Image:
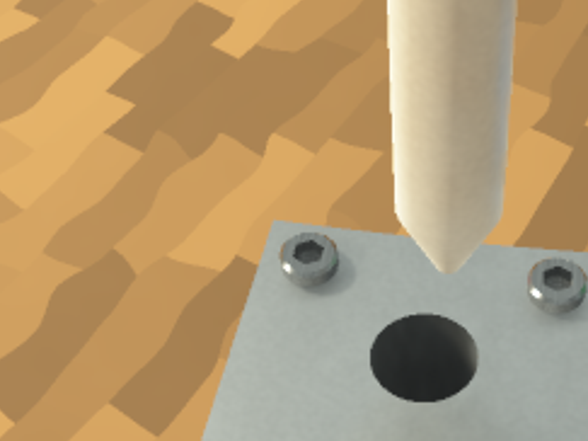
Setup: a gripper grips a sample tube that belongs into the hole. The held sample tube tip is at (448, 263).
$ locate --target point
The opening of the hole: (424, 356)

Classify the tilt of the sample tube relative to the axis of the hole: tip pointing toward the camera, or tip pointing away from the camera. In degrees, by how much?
0°
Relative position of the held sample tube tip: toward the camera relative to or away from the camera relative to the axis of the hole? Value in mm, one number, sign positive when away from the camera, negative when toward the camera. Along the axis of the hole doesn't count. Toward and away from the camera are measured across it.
1.6
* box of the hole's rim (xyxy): [369, 313, 478, 402]
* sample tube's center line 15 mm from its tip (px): (450, 149)
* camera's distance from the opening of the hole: 10.3 cm
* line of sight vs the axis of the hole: 33°
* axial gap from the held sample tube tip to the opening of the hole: 13.3 mm
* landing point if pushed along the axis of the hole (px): (447, 343)
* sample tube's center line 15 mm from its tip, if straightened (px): (450, 149)
